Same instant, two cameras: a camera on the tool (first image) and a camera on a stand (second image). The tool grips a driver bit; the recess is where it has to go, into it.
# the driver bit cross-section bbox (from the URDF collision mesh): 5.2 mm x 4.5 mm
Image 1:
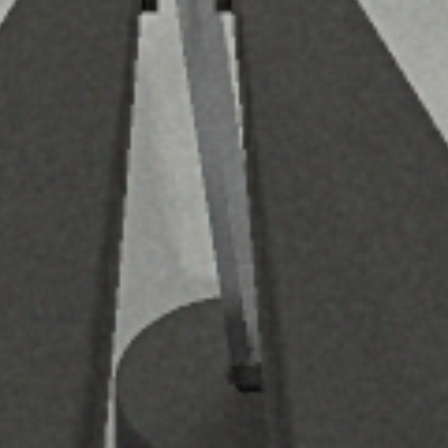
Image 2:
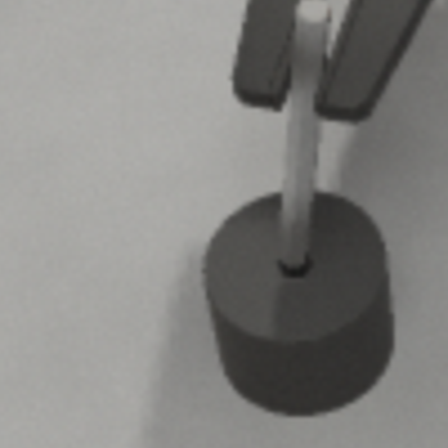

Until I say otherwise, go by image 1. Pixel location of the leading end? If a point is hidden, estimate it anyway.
(251, 352)
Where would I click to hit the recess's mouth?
(251, 375)
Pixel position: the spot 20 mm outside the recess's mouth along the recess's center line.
(252, 204)
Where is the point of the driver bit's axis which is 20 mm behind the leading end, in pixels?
(225, 182)
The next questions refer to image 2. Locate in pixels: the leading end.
(293, 255)
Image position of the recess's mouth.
(294, 264)
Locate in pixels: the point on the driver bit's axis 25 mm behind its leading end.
(300, 168)
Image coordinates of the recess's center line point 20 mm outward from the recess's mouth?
(283, 191)
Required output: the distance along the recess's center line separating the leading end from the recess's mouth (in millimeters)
2.6
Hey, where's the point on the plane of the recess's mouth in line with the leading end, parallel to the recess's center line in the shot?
(294, 265)
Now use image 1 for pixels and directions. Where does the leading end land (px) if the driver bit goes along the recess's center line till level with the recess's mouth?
(251, 374)
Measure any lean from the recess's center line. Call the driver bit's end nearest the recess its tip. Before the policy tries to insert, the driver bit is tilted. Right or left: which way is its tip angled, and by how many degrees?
Right, 8 degrees
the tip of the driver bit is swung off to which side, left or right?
right
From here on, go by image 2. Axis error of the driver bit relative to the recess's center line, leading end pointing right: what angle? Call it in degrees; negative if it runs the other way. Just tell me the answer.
-7
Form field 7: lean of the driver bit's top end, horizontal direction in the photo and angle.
Right, 7°
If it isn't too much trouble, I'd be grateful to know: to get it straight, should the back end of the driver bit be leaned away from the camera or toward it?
Away
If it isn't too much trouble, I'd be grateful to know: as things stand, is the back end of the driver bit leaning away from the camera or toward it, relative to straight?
Toward
